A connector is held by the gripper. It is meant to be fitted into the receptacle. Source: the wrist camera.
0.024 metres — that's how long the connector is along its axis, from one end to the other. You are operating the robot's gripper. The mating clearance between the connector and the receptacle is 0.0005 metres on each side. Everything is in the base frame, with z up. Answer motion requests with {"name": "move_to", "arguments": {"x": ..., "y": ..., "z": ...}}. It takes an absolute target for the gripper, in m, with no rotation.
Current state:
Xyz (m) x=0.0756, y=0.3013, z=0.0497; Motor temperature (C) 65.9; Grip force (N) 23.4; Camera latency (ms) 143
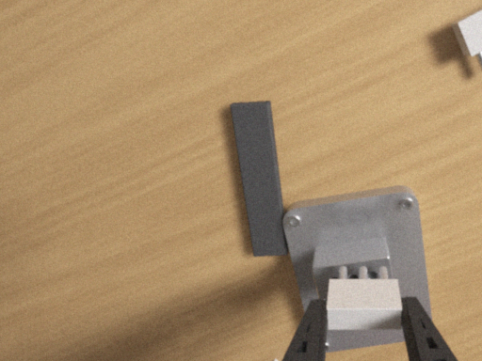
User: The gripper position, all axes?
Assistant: x=0.0756, y=0.3013, z=0.0497
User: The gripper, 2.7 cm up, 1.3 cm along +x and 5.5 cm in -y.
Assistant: {"name": "move_to", "arguments": {"x": 0.0886, "y": 0.2463, "z": 0.0767}}
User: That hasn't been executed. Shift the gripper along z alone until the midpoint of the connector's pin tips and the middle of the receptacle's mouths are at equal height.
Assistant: {"name": "move_to", "arguments": {"x": 0.0756, "y": 0.3013, "z": 0.0459}}
